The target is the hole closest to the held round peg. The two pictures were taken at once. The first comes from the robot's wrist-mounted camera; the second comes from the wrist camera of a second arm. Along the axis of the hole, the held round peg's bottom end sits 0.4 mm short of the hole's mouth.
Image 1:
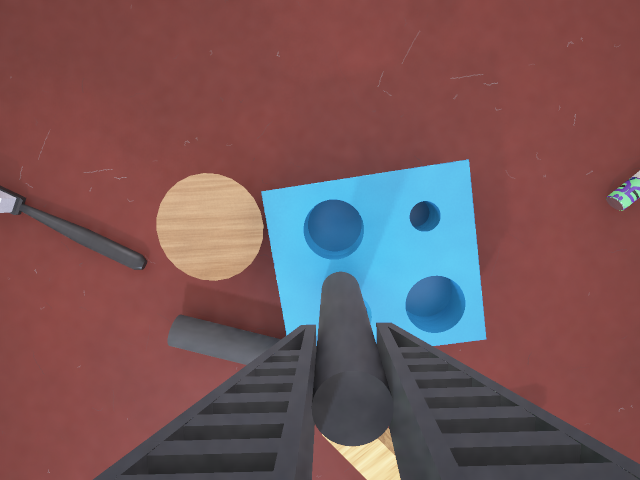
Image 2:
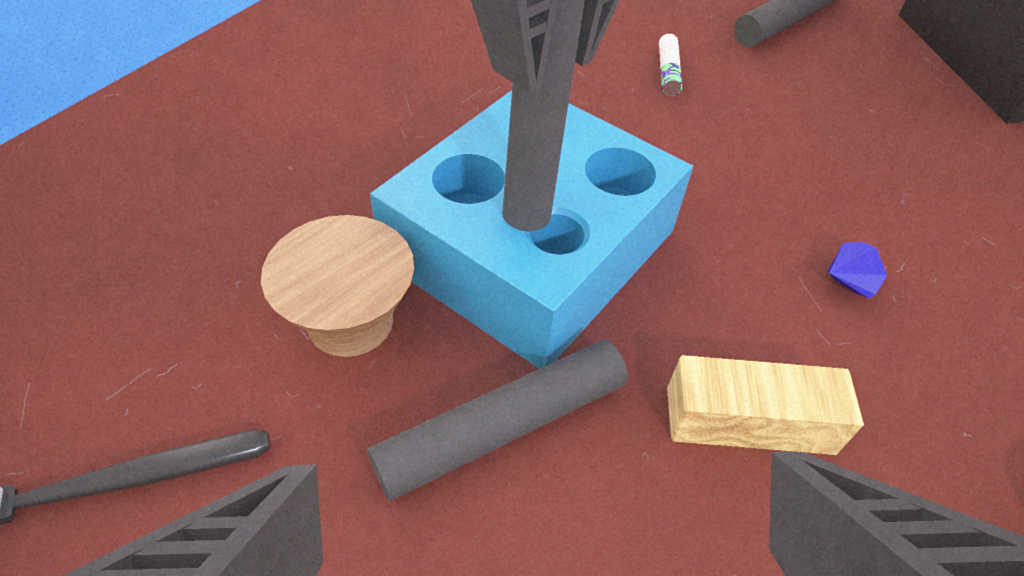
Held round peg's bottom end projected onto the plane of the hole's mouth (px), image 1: (340, 290)
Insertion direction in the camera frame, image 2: [-0.04, 0.63, 0.78]
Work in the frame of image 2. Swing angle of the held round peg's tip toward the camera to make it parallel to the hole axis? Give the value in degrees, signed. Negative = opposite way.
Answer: -1
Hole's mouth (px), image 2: (557, 230)
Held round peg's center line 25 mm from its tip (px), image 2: (532, 161)
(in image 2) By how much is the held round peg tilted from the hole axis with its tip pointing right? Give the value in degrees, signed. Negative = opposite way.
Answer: -1
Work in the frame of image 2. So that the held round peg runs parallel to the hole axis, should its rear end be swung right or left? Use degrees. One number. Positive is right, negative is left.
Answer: -1
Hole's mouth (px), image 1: (346, 316)
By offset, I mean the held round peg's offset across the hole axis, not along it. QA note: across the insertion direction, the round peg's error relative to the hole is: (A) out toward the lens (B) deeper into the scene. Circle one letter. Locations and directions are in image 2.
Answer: B
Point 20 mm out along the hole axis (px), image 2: (562, 190)
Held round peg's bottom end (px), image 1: (340, 290)
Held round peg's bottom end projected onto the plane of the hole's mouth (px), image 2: (526, 214)
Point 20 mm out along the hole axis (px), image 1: (347, 333)
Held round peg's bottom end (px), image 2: (526, 213)
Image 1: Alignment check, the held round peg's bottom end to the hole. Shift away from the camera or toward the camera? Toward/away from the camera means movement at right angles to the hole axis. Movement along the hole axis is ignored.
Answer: Away
